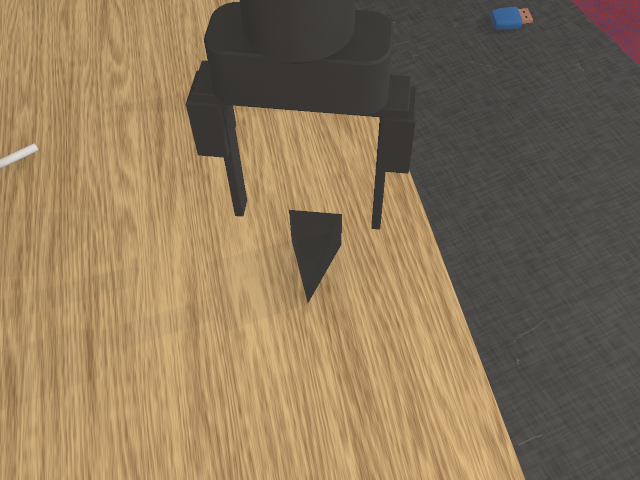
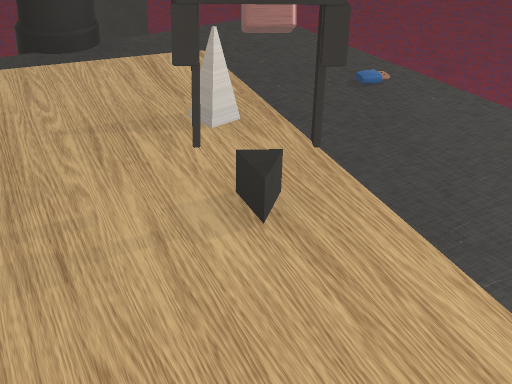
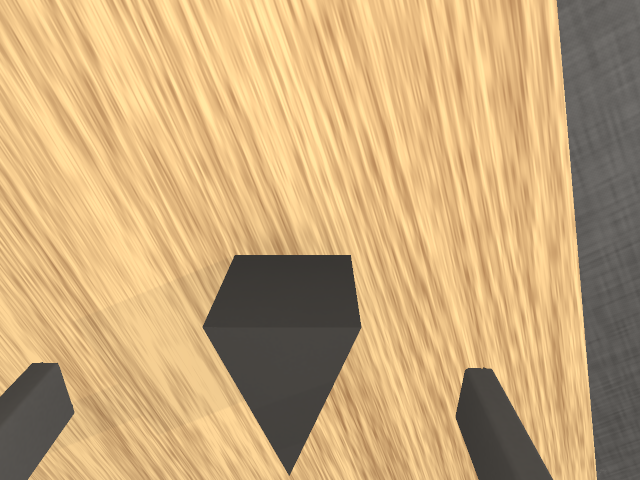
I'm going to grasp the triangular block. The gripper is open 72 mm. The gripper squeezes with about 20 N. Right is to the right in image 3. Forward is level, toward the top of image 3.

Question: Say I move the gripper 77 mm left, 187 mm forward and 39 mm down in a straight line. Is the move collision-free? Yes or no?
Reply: No
